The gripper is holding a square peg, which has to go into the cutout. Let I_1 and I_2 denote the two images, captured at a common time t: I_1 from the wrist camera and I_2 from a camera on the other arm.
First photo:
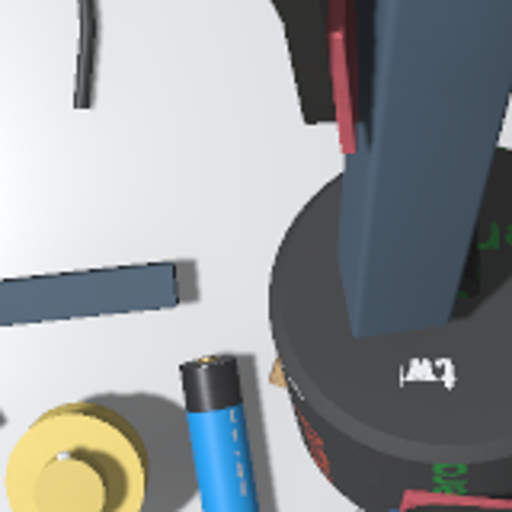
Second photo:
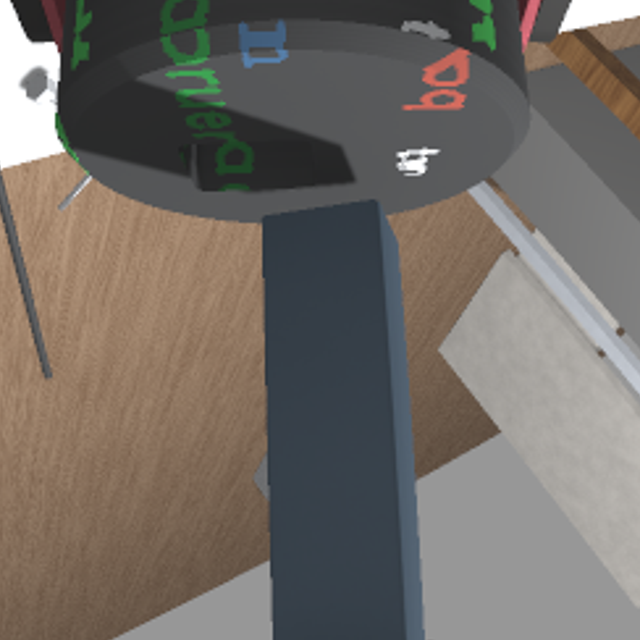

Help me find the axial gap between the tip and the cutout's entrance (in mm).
7.8 mm
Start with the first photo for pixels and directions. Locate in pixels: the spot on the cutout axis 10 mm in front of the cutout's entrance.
(427, 222)
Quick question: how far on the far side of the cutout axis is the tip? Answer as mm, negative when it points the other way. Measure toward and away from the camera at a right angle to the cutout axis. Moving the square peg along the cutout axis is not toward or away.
-10.4
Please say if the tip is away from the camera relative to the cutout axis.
No
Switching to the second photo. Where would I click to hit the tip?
(332, 231)
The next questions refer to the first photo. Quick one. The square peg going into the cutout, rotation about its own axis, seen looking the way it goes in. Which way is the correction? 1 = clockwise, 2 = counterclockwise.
1
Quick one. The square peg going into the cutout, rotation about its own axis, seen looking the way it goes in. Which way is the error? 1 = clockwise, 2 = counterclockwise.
2
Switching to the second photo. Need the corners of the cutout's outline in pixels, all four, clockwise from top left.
(175, 145), (310, 139), (318, 187), (197, 191)
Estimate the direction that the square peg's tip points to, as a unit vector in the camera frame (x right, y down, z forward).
[-0.03, -0.92, 0.39]
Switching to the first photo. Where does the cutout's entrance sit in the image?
(428, 253)
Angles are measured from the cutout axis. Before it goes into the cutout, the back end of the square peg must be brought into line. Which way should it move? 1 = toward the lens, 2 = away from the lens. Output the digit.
2
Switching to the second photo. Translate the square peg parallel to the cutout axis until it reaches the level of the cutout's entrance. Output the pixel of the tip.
(331, 178)
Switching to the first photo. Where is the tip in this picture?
(393, 287)
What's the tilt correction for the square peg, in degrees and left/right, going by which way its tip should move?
6° right
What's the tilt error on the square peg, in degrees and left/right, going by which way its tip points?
6° left
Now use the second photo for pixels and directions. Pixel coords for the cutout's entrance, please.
(250, 167)
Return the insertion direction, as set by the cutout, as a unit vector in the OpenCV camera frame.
[-0.01, -0.96, 0.28]
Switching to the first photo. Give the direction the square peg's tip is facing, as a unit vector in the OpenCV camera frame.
[-0.09, 0.35, 0.93]
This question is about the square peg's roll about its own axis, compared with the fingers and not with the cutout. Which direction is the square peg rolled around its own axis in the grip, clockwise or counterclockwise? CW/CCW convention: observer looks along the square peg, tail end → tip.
Counterclockwise
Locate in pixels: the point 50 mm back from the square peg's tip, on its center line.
(422, 110)
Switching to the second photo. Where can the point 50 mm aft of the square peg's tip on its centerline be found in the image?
(350, 601)
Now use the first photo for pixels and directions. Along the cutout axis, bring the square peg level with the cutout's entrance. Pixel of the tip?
(395, 309)
